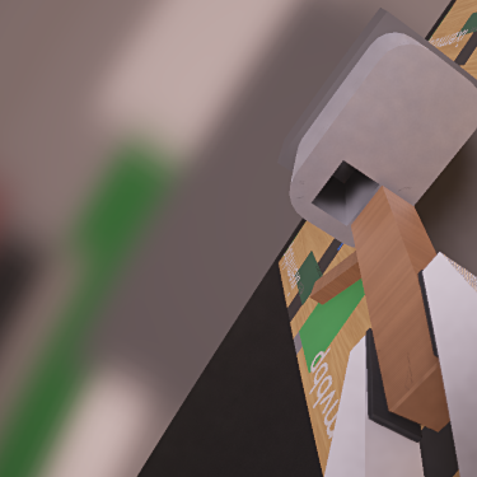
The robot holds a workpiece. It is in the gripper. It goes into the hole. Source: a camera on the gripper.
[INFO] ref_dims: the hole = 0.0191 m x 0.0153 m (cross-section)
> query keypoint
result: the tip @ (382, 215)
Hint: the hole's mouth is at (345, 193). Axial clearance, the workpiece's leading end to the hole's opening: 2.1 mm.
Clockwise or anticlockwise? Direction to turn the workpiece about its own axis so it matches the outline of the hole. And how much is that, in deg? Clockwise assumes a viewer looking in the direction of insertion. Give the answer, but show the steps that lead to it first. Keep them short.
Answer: Across its tip, its midline runs from (367, 233) to (397, 196)
Matched to the hole, that would run from (367, 233) to (397, 196)
So it's rolled about 0°
=> 0°
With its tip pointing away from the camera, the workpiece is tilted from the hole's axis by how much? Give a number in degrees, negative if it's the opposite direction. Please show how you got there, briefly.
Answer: Tip at (382, 215)
50 mm back along its center line: (408, 294)
If it were straight, that would be at (397, 292)
The difference has a component of 3.7 px further from the camera
At about 3.16 px/mm, that's 3.7 / 3.16 = 1.2 mm
Its tail end leans asin(1.2 / 50) = 1° that way, so its tip points nearer to the camera
=> -1
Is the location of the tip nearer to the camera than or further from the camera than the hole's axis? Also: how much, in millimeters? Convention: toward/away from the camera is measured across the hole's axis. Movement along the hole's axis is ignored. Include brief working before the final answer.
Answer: Tip at (382, 215), hole at (345, 193)
Gap along the axis ≈ 2.1 mm
Pushed straight in, it lands at (381, 212)
Its miss has a component of 23.9 px further from the camera
Scale that way ≈ 2.66 px/mm
Offset = 23.9 / 2.66 = 9.0 mm
=> further, 9.0 mm
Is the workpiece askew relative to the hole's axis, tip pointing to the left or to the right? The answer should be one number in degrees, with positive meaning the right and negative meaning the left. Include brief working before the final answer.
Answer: Tip at (382, 215)
50 mm back along its center line: (408, 294)
If it were straight, that would be at (397, 292)
The difference has a component of 10.4 px to the right
At about 3.77 px/mm, that's 10.4 / 3.77 = 2.8 mm
Its tail end leans asin(2.8 / 50) = 3° that way, so its tip points to the left
=> -3
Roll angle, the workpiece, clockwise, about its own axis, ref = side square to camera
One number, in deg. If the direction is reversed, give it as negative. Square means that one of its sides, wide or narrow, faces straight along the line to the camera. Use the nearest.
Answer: -36
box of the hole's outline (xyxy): [311, 159, 379, 226]
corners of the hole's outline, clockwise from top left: (343, 159), (379, 184), (346, 226), (311, 203)
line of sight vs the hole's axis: 22°
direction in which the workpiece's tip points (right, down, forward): [-0.10, -0.42, 0.90]
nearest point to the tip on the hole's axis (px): (345, 196)
